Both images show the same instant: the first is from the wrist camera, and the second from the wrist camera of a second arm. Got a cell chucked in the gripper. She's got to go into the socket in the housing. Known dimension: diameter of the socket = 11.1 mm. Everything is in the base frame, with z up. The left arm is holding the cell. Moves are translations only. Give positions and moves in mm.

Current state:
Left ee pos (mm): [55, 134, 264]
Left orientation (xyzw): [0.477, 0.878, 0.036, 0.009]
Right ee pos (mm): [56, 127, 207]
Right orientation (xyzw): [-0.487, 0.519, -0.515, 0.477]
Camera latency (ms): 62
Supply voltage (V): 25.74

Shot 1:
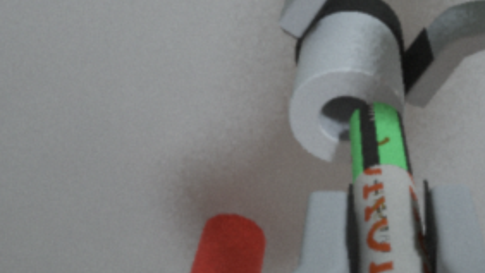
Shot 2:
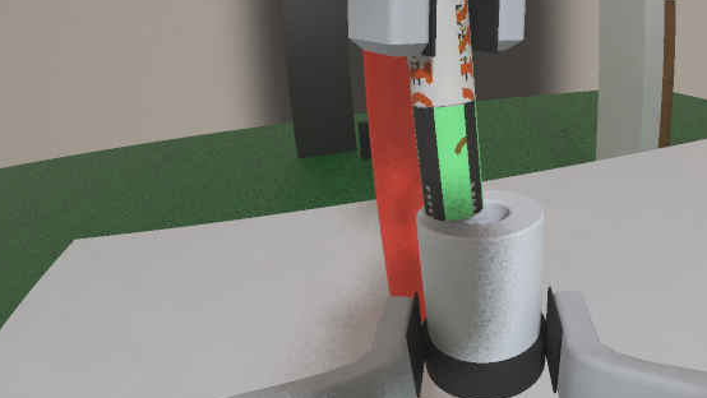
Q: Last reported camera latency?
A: 62 ms
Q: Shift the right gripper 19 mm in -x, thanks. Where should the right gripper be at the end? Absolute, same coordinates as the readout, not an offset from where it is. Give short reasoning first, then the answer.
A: Now at [56, 127, 207]
Move by [-19, 0, 0]
x: 56 - 19 = 37
y: 127 + 0 = 127
z: 207 + 0 = 207
Answer: [37, 127, 207]
